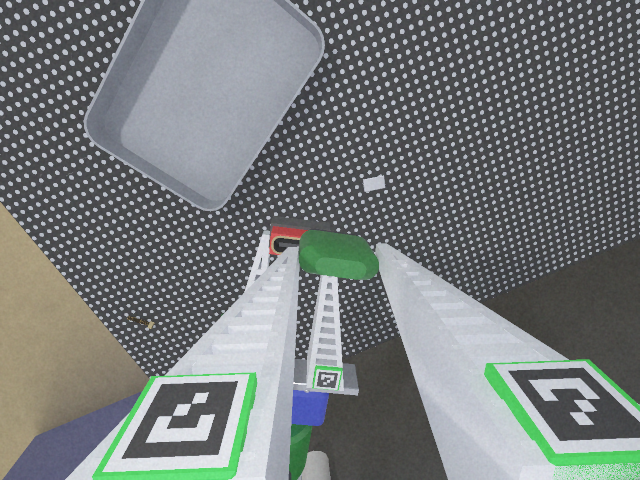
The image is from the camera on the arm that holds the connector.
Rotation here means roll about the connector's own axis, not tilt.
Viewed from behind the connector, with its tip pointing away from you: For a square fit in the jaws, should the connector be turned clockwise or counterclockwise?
counterclockwise

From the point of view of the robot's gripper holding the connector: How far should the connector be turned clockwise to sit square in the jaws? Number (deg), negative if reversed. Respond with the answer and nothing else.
-10.7

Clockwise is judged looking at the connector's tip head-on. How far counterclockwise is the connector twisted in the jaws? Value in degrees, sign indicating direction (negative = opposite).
+10.7
